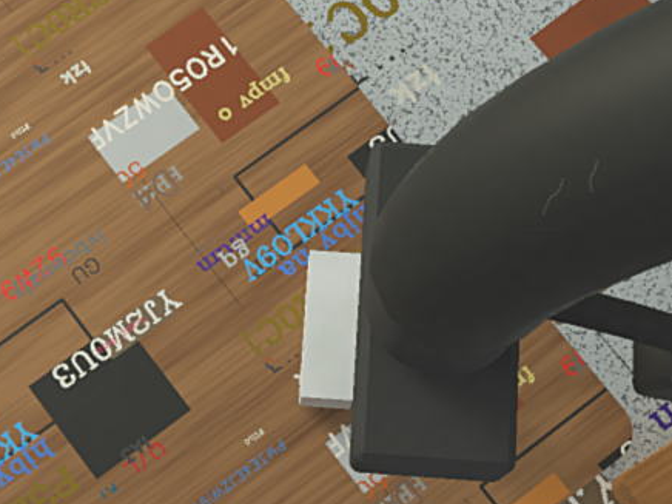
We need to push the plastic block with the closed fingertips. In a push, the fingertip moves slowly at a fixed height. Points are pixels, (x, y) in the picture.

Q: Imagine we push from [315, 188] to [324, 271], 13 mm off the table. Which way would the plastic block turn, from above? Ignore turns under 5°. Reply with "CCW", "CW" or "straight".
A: straight
